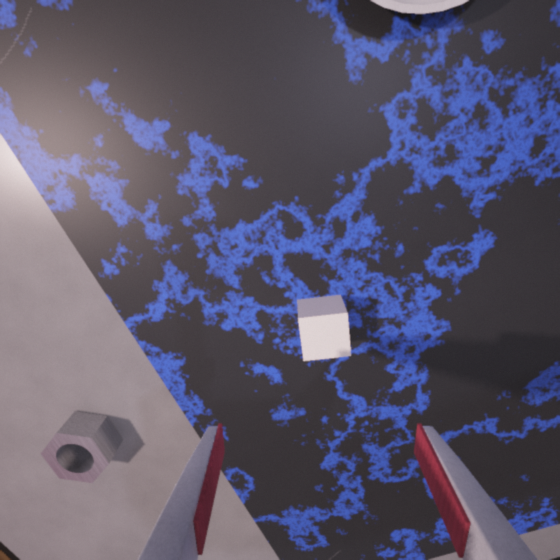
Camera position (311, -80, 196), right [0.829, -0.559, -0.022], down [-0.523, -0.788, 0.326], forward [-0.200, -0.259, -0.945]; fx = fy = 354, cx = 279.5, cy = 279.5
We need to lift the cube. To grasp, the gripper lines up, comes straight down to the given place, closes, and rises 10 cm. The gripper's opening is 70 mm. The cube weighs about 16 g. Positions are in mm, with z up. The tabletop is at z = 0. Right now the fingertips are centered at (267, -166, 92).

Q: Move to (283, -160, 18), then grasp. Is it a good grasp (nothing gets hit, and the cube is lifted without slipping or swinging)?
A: Yes
